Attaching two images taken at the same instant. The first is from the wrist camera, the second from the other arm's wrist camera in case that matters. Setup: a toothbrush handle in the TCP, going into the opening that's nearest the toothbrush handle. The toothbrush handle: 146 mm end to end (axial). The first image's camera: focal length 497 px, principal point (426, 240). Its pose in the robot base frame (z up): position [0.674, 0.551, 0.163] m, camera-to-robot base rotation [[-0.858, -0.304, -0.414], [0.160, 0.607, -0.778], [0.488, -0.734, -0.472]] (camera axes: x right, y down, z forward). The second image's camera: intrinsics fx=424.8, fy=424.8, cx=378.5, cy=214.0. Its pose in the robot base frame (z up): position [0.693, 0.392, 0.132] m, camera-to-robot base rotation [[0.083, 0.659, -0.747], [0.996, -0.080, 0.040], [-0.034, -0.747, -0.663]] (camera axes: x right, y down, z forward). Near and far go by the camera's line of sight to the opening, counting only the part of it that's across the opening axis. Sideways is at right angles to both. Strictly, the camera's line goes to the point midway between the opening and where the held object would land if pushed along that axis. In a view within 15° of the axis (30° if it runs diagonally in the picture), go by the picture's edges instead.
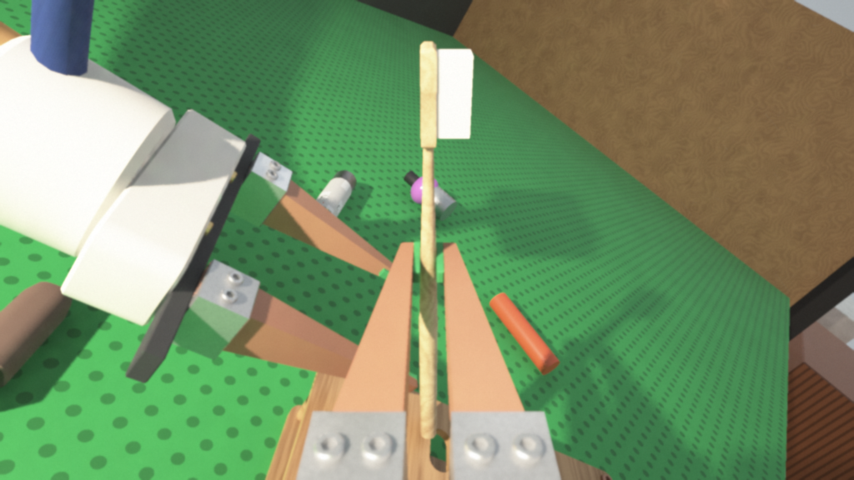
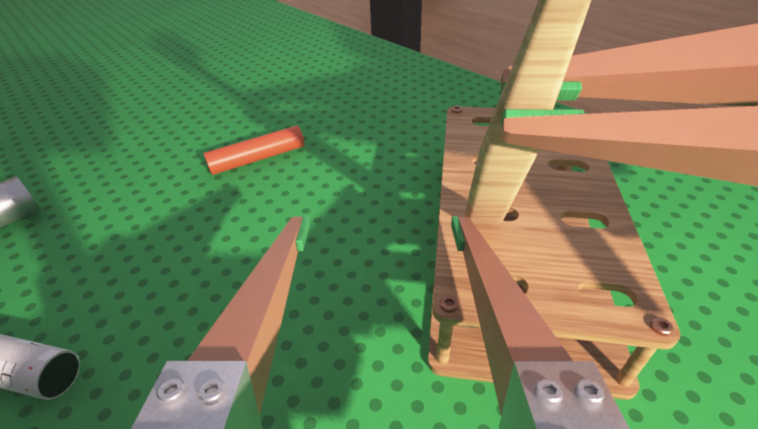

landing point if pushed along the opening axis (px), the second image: (482, 222)
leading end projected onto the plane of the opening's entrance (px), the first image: (426, 431)
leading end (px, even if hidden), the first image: (428, 428)
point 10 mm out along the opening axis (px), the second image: (499, 194)
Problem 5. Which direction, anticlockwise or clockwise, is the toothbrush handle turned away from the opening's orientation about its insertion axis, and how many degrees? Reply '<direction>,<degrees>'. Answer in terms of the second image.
anticlockwise,2
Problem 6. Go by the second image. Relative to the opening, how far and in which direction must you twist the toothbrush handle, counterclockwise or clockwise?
Twist it 2° clockwise.
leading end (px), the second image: (482, 219)
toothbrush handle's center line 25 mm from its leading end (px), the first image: (428, 384)
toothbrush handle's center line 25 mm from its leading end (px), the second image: (491, 197)
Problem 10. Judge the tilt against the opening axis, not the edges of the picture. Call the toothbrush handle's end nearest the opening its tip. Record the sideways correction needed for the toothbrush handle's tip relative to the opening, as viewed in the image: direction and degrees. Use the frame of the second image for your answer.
Right, 4°
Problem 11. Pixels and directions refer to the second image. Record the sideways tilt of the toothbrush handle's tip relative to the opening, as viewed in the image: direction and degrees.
Left, 4°
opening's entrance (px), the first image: (440, 449)
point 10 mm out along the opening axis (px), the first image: (453, 435)
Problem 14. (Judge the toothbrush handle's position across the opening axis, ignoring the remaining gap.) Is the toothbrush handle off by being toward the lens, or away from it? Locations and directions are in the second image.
Toward the lens, 7.7 mm.
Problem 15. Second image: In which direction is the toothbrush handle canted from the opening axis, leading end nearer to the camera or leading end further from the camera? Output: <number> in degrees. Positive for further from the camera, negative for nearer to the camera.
29
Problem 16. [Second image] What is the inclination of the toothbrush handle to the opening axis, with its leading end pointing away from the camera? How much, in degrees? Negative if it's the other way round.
29
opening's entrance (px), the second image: (495, 212)
